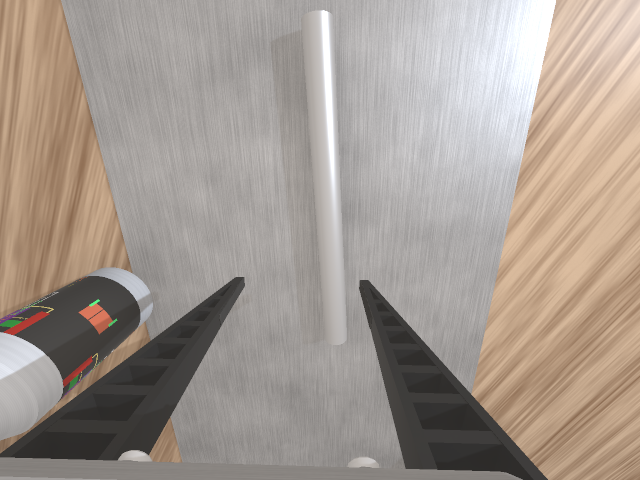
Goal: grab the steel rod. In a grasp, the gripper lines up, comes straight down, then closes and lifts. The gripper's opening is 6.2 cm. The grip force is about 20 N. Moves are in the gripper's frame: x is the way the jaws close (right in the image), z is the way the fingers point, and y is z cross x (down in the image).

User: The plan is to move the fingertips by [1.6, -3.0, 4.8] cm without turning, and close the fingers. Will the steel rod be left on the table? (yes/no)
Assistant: no

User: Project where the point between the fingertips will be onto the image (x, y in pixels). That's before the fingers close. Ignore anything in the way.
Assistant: [330, 210]

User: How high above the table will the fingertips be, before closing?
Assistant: 0.7 cm

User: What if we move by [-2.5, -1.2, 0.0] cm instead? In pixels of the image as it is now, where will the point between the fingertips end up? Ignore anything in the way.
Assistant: [254, 260]

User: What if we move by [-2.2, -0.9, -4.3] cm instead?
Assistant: [233, 314]

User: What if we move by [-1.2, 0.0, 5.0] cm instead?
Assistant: [291, 250]

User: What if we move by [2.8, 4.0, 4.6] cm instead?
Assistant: [343, 303]

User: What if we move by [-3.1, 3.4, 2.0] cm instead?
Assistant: [257, 314]

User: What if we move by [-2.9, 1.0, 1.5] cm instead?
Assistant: [255, 285]

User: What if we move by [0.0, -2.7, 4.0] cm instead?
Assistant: [306, 216]
